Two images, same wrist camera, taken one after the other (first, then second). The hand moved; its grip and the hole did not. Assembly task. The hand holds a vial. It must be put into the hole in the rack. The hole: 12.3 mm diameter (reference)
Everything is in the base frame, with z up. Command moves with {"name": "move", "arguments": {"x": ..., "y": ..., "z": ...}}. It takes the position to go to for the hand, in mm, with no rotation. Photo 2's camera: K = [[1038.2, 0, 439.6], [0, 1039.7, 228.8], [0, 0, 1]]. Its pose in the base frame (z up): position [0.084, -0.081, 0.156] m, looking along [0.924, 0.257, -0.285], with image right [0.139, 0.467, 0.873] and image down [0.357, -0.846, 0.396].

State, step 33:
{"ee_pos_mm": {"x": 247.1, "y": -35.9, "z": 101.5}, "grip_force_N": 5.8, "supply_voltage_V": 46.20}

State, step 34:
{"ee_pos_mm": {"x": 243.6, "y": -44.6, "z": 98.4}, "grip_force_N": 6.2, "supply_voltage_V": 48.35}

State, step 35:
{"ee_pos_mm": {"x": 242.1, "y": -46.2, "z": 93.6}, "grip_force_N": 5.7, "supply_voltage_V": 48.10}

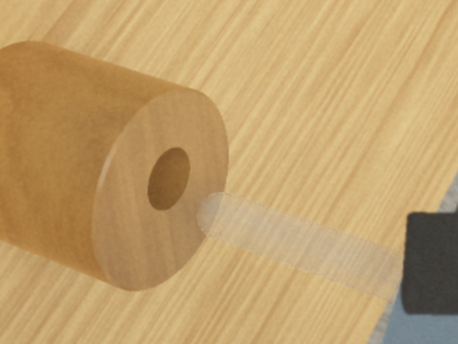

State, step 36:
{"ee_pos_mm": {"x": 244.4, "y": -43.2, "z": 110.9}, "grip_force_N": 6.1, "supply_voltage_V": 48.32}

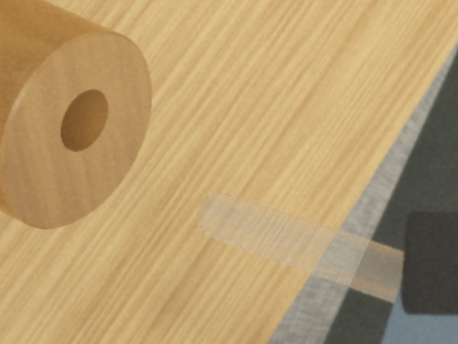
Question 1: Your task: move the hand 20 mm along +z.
{"name": "move", "arguments": {"x": 244.4, "y": -43.2, "z": 130.9}}

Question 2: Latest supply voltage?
48.32 V

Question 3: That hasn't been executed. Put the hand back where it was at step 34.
{"name": "move", "arguments": {"x": 243.6, "y": -44.6, "z": 98.4}}
